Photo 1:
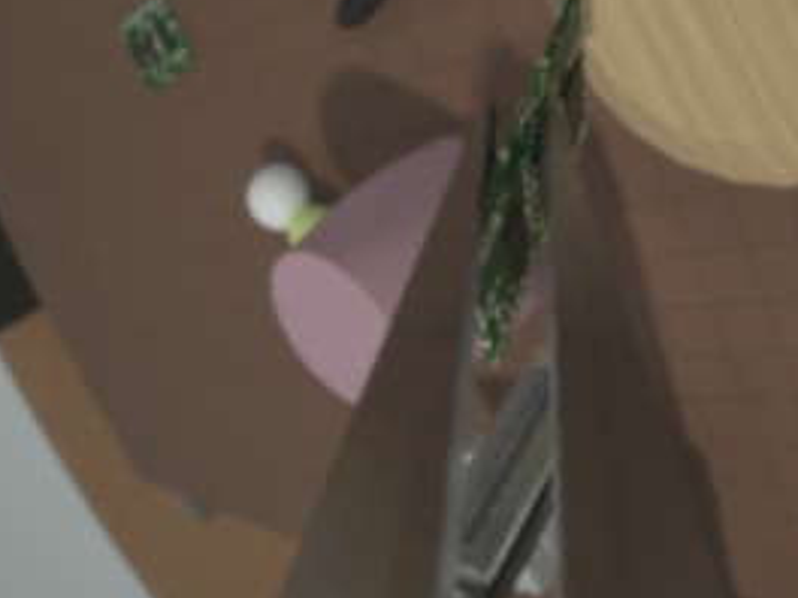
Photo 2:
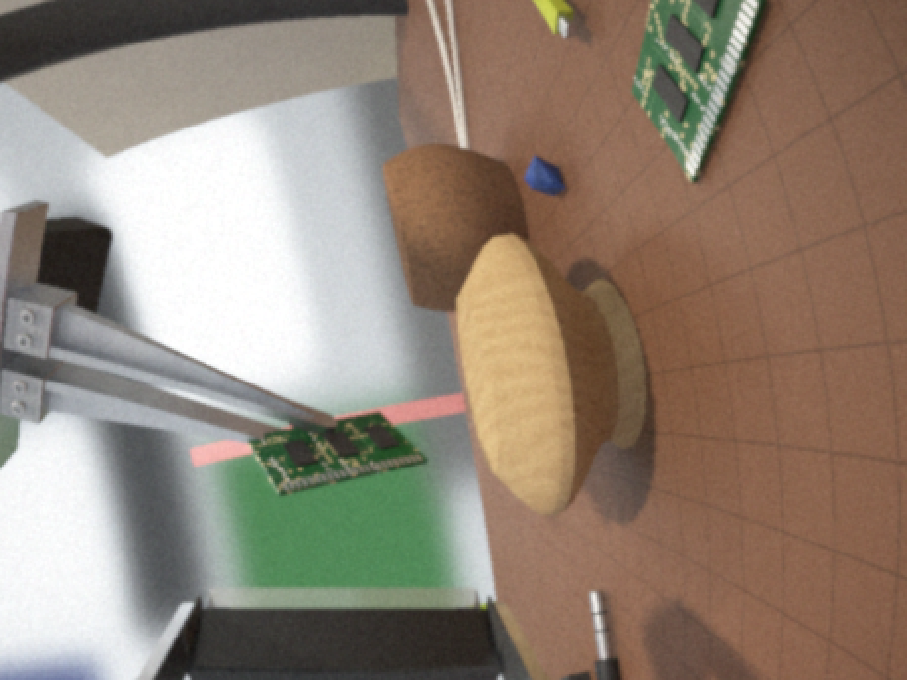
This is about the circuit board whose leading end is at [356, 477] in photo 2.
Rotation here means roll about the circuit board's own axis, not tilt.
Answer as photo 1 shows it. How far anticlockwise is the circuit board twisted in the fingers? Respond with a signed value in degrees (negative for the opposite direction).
-18.4
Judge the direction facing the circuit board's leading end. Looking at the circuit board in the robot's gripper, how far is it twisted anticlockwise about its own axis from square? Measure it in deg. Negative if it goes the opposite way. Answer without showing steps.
18.4
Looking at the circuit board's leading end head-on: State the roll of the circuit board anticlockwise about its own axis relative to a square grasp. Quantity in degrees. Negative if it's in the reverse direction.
18.4
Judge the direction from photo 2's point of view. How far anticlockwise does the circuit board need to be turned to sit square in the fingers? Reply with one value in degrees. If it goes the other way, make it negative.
-18.4
